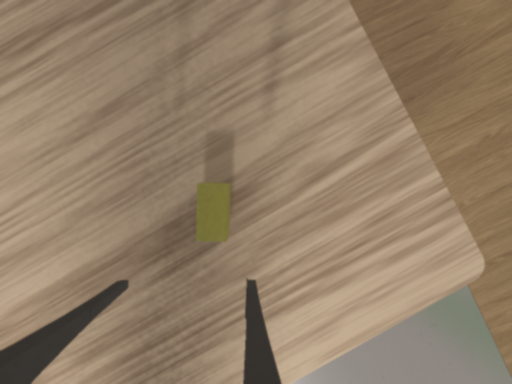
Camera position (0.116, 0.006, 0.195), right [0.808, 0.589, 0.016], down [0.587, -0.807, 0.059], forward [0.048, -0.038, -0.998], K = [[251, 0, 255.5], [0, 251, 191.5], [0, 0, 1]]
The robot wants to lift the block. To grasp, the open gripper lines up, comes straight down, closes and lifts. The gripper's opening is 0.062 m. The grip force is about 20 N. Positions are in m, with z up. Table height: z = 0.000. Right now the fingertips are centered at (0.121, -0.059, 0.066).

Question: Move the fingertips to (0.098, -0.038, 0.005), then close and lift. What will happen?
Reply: It's held firmly, and lifts cleanly.

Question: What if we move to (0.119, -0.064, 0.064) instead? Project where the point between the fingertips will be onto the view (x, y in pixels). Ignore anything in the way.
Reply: (178, 286)

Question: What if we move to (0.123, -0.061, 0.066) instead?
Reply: (188, 288)
